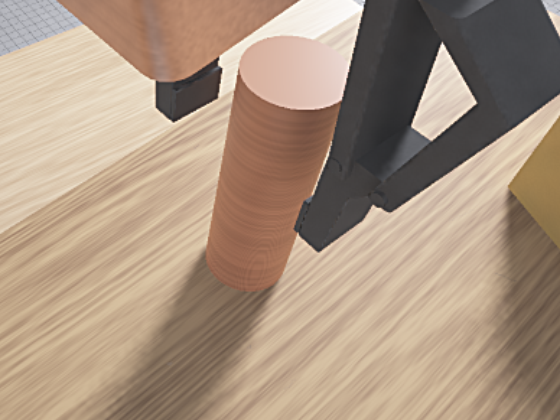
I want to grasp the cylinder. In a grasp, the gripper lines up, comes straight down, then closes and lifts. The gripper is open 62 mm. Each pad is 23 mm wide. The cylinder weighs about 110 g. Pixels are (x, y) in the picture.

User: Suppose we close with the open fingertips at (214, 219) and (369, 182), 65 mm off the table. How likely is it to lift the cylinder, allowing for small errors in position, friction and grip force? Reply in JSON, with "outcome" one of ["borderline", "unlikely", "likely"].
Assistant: {"outcome": "borderline"}
